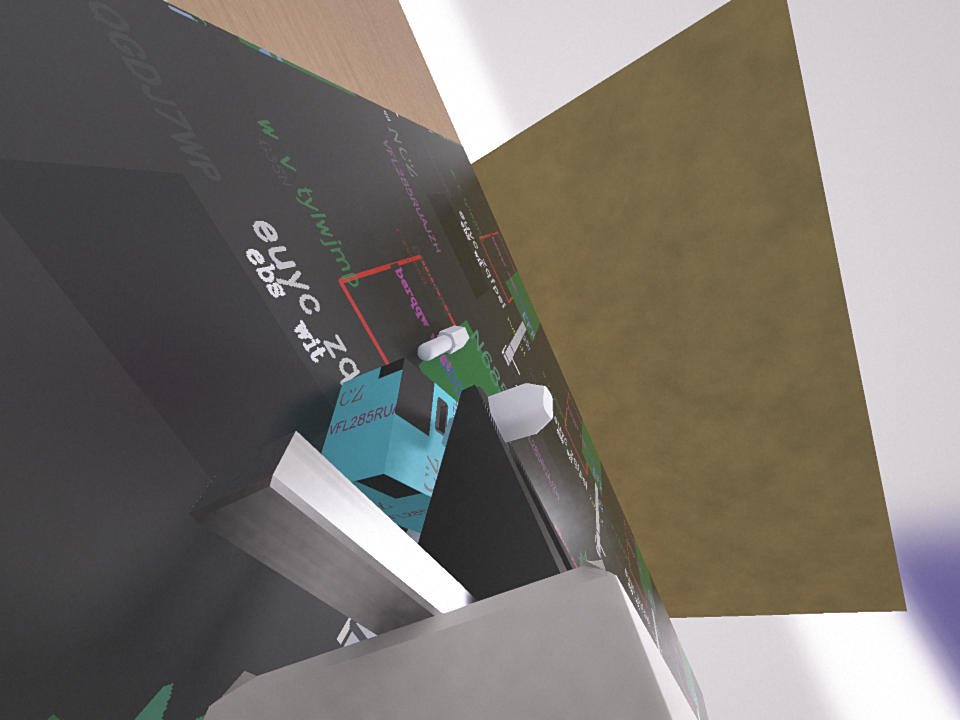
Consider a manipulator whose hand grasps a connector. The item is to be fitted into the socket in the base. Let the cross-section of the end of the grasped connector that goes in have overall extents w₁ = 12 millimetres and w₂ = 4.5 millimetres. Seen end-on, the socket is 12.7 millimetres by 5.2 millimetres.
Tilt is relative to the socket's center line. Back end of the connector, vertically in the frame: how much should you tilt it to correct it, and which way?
2°, down

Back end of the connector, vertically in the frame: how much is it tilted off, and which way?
2°, up

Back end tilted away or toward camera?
toward

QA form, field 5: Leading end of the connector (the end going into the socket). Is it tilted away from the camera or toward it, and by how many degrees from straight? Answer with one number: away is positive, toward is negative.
3°

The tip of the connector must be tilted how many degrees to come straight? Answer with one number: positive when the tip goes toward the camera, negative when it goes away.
+3°

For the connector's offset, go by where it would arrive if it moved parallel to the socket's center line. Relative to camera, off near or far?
Near

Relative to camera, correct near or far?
Far

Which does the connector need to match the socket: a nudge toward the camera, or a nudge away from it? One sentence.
It needs a nudge away from the camera.

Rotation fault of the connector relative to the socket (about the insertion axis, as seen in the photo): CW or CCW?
CW

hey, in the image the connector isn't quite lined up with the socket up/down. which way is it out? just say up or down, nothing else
down

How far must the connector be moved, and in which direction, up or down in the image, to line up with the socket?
7 mm up
